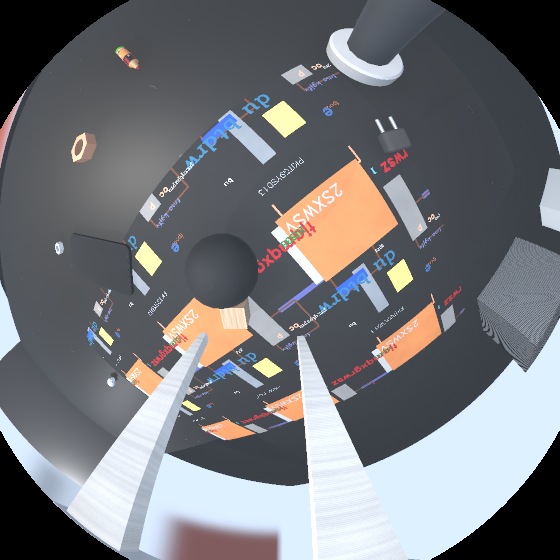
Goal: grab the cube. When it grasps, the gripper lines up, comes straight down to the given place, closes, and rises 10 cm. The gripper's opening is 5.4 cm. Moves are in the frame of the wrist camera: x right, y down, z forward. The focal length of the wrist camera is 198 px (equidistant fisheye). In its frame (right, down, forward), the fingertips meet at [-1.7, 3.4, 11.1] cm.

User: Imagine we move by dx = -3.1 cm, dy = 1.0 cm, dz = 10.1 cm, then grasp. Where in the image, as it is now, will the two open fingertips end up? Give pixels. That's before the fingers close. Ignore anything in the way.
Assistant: [213, 319] and [260, 320]

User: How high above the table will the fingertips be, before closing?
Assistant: 1.9 cm

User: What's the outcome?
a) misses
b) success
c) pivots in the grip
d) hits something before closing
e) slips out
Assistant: b
